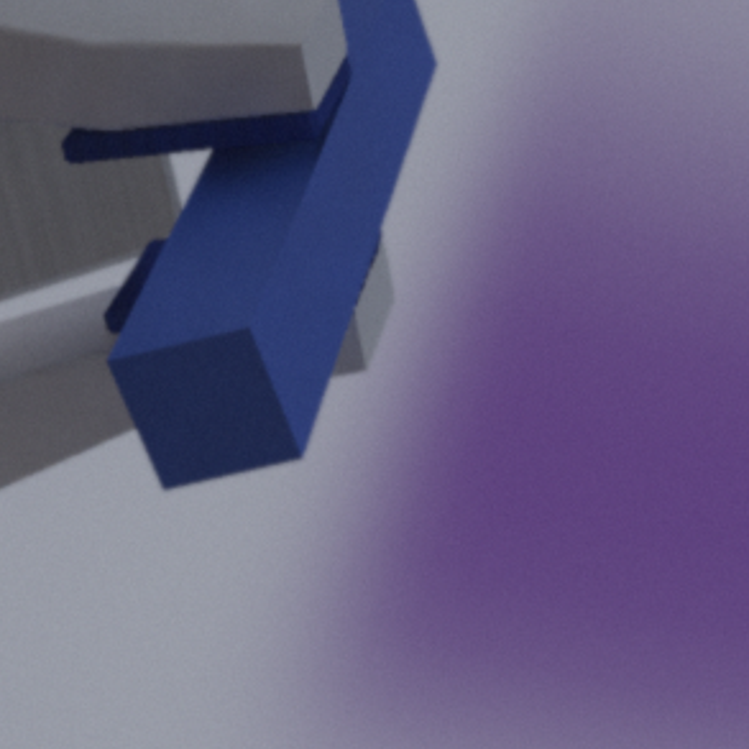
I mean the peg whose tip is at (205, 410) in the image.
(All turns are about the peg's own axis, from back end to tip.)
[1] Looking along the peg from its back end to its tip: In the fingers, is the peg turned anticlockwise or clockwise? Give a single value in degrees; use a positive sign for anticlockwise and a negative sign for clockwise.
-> -8

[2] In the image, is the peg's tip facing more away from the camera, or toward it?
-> toward

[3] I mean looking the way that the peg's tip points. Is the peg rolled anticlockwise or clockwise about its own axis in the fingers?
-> clockwise
